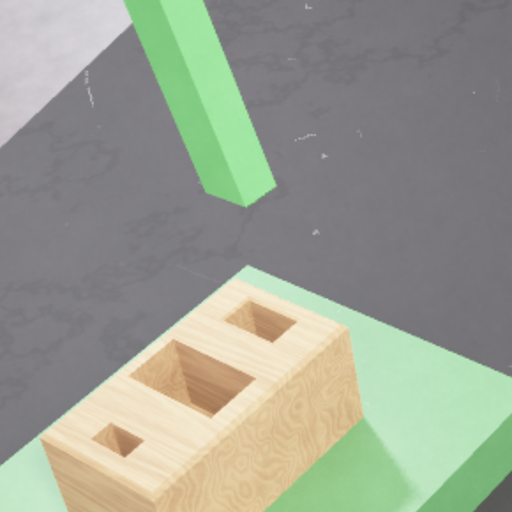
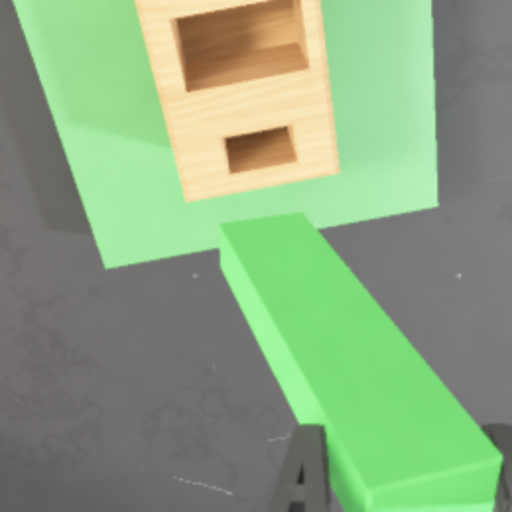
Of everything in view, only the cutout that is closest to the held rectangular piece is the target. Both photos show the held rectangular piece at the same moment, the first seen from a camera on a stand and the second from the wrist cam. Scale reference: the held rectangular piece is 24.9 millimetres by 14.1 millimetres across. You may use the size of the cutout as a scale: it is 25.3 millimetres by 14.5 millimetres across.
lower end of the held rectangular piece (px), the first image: [241, 190]
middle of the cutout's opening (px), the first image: [260, 319]
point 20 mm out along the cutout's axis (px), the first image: [251, 278]
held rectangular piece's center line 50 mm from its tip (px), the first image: [188, 64]
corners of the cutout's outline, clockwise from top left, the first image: [223, 318], [248, 298], [297, 319], [272, 341]
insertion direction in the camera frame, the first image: [0.11, 0.72, 0.69]
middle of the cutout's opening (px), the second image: [260, 151]
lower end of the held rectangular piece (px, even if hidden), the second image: [260, 238]
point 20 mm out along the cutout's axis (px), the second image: [265, 174]
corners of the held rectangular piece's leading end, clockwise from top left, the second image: [220, 224], [298, 213], [298, 252], [222, 263]
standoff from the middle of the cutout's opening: 61.4 mm
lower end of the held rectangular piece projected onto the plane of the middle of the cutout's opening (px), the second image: [246, 153]
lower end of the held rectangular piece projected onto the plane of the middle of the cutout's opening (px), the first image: [270, 323]
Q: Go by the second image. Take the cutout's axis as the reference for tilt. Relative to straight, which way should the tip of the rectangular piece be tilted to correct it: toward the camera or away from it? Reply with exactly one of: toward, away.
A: toward
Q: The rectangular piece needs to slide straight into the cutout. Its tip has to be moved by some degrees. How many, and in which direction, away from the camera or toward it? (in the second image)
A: 2.3 degrees, toward the camera.
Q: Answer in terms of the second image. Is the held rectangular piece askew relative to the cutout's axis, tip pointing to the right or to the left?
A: left
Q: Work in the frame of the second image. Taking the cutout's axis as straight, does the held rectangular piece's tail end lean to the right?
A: yes
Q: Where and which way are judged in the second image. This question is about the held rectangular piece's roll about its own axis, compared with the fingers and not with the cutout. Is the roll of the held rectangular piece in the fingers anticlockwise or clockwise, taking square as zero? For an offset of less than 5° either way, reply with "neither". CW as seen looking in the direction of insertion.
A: neither
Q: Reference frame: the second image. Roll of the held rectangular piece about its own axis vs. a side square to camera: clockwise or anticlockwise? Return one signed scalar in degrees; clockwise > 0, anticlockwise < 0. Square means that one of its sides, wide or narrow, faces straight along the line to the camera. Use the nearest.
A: 28.1
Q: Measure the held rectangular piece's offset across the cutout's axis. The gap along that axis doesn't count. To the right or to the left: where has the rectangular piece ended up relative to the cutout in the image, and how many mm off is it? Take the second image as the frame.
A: To the left, 5.3 mm
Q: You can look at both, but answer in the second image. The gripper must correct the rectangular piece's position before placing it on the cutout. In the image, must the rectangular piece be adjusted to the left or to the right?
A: To the right
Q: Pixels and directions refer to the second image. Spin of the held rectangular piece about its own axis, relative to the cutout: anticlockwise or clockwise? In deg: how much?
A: clockwise, 8.9°
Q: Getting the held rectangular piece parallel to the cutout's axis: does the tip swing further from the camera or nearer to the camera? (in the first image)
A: further
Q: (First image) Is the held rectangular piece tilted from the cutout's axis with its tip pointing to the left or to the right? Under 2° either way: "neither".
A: right
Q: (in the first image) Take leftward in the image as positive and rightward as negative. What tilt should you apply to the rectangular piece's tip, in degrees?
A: 9.2°
